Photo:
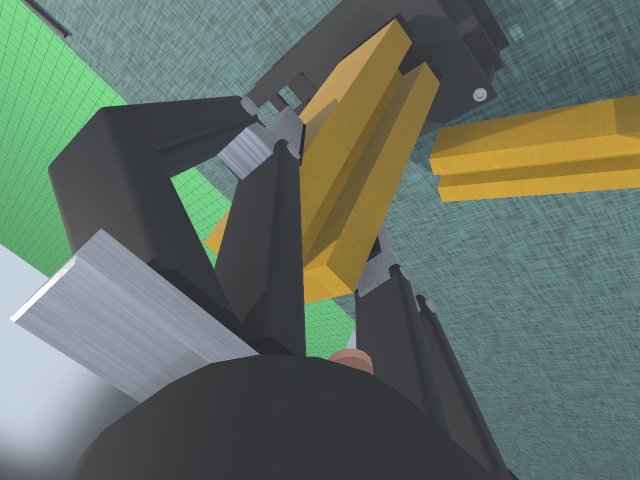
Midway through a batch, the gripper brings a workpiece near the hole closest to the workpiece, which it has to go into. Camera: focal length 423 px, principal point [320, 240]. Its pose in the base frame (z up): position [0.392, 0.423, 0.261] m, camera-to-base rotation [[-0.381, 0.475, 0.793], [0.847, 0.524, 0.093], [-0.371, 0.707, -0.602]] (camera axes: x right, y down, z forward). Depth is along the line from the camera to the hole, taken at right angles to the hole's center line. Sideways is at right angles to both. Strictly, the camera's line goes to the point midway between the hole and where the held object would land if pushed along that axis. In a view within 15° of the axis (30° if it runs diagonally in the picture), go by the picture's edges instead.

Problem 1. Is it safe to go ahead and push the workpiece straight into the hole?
Yes. It's lined up and straight, so guide it straight in.
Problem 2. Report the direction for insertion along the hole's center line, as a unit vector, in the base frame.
[0.00, 0.00, -1.00]
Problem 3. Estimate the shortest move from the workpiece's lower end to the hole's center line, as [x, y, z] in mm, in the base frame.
[0.3, 0.2, 0.0]
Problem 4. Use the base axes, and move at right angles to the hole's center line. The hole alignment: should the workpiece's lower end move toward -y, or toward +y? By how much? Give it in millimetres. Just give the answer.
0.2 mm +y
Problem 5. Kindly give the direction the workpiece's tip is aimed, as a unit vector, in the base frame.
[0.00, 0.00, -1.00]
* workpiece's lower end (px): [388, 72]
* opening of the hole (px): [391, 67]
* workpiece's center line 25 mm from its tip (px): [373, 98]
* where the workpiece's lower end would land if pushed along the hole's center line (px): [391, 66]
